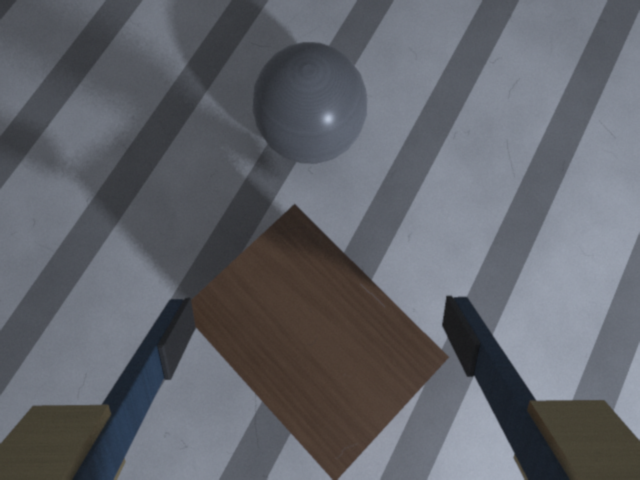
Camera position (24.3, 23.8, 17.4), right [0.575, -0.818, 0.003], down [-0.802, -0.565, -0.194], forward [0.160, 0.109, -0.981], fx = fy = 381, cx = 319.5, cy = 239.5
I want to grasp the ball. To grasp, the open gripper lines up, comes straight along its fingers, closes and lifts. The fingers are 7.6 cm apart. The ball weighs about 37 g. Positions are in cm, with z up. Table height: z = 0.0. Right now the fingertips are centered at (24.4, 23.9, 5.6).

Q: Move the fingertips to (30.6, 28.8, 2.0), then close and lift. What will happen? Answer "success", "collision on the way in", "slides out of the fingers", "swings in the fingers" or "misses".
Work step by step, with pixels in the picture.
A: Open fingertips: (222, 127) and (395, 126)
Their height above the table: 2.0 cm
Way in: clear.
The fingers overlap it by 2.4 cm from their tips.
Width at the pads: 4.7 cm
Once gripped, the pads press on it about 10° from head-on.
Weight: about 37 g
Center of mass: (310, 106)
The pads can hold that.
Answer: success
